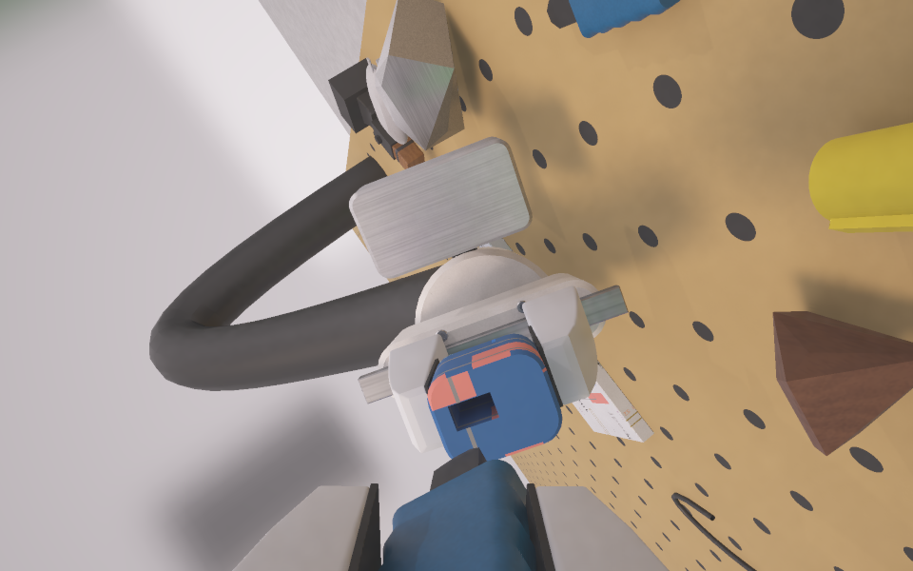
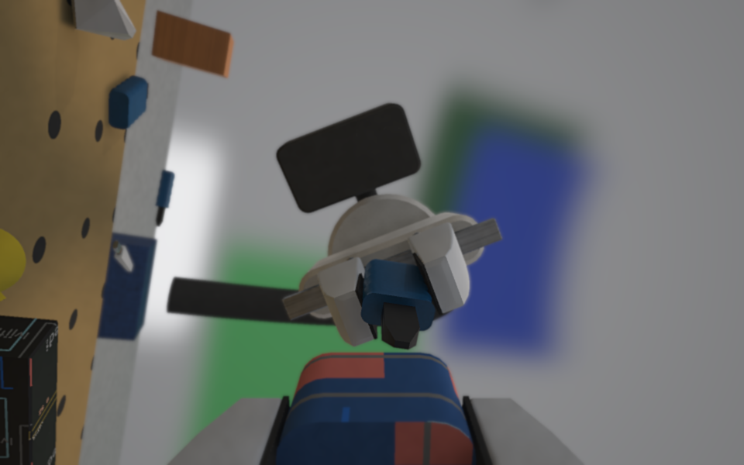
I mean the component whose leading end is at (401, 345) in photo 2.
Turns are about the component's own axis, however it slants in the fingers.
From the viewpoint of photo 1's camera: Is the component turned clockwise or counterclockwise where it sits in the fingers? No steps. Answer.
counterclockwise
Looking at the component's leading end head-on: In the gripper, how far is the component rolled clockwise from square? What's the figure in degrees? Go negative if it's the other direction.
30
